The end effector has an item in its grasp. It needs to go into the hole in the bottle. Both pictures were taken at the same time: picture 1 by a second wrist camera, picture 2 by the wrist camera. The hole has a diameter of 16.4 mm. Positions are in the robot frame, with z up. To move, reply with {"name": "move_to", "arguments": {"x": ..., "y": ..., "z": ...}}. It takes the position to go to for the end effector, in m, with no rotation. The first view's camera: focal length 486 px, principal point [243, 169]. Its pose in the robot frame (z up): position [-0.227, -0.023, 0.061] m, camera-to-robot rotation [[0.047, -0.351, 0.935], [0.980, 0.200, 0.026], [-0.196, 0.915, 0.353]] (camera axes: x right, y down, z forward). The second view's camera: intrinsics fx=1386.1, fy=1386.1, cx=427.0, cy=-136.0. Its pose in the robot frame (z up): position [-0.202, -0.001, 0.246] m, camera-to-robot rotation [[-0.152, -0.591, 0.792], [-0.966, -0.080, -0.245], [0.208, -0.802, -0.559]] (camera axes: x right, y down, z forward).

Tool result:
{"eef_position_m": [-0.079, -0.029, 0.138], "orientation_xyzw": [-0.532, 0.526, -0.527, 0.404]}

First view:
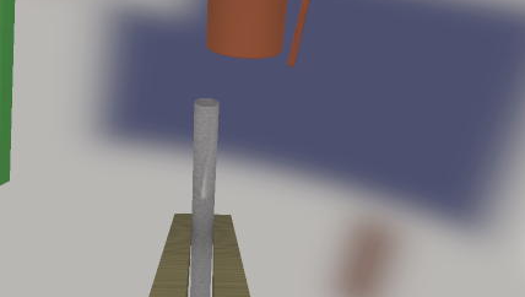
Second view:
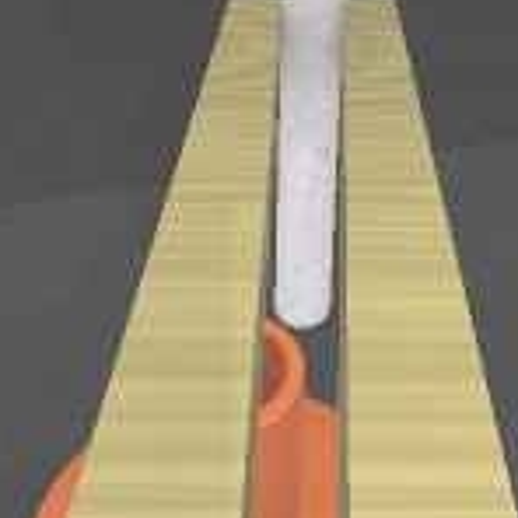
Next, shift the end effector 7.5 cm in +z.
{"name": "move_to", "arguments": {"x": -0.079, "y": -0.029, "z": 0.213}}
